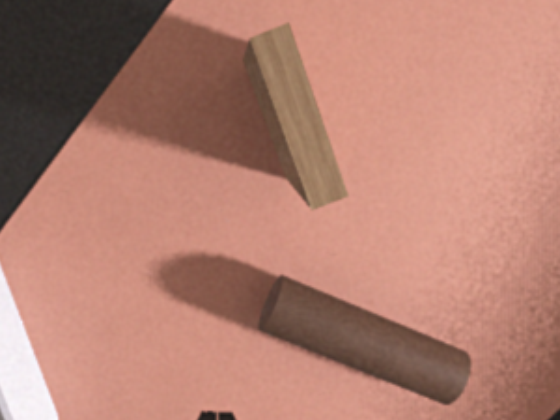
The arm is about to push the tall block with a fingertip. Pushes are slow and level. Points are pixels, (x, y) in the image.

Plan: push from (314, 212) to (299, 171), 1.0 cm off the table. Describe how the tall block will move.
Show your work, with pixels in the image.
In the image, it goes mostly up.
The center of mass is at (287, 117). Projected to the push's height, it's at (279, 116).
The push's line passes through the center of mass.
Pushing up, through the center of mass, slides it with almost no turn.
Answer: It slides along with almost no turn.
